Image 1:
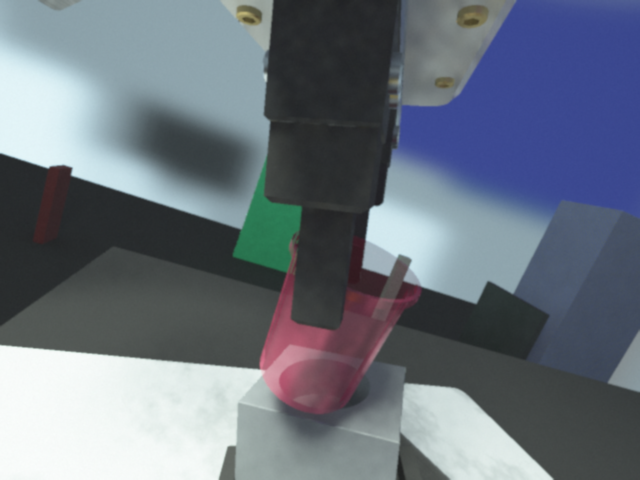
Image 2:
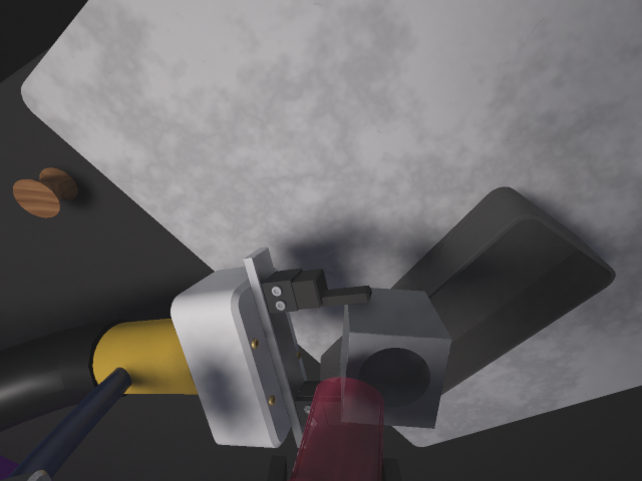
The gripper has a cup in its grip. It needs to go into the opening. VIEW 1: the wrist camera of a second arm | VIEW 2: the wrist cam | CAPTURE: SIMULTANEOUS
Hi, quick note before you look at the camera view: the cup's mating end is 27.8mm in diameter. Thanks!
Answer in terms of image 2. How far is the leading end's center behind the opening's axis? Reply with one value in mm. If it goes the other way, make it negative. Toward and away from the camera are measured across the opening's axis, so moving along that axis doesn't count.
-5.0
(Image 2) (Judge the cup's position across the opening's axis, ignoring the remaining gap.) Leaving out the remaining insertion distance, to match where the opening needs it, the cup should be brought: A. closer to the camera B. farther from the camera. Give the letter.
B
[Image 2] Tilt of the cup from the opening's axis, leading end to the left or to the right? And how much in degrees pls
right, 13°
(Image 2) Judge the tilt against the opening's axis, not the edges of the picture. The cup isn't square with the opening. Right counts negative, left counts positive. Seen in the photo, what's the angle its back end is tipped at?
13°
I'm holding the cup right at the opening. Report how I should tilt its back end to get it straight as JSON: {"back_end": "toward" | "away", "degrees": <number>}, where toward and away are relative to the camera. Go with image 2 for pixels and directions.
{"back_end": "toward", "degrees": 17}
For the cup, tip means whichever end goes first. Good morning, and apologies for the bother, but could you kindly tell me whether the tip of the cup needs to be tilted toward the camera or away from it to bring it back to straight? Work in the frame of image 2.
Away
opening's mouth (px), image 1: (324, 380)
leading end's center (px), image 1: (307, 370)
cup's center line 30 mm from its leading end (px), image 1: (345, 284)
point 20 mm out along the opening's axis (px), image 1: (328, 326)
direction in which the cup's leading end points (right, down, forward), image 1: [-0.34, 0.87, 0.36]
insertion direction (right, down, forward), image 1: [-0.07, 0.99, 0.13]
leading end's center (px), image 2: (349, 397)
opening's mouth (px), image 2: (394, 378)
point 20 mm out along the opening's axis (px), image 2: (402, 413)
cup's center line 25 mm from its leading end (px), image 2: (339, 464)
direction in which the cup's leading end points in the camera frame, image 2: [0.21, -0.59, 0.78]
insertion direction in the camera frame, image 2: [0.04, -0.30, 0.95]
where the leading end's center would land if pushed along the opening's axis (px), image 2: (348, 374)
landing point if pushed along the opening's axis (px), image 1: (304, 416)
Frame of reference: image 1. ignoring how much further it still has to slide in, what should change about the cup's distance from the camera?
make it farther
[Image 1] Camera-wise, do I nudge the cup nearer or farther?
farther
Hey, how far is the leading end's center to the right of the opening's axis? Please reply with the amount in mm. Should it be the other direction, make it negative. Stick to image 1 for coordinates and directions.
-5.7
